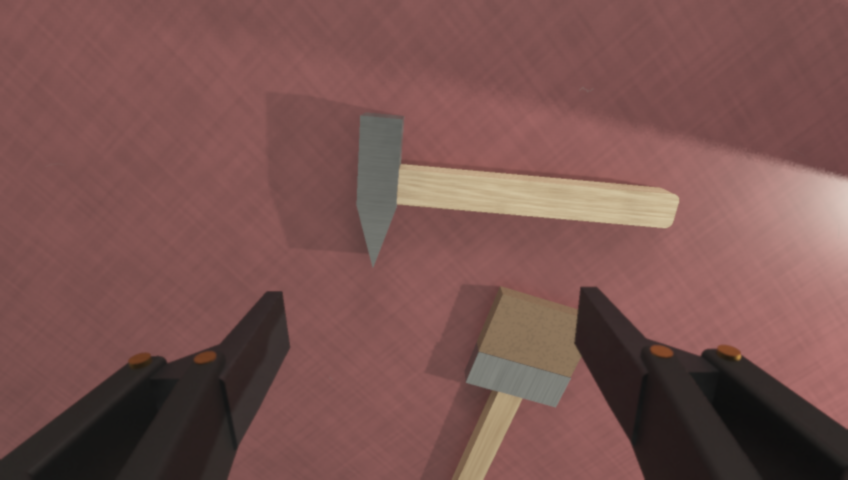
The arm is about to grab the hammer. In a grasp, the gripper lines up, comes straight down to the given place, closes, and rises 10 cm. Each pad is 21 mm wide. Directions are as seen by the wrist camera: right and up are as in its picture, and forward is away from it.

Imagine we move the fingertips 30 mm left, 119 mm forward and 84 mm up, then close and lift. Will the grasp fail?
No.

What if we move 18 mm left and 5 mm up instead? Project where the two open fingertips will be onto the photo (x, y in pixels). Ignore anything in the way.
(232, 305) and (521, 301)

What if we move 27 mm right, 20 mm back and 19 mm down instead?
(360, 400) and (698, 396)

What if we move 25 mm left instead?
(208, 320) and (498, 316)

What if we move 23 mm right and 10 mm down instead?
(357, 350) and (648, 346)
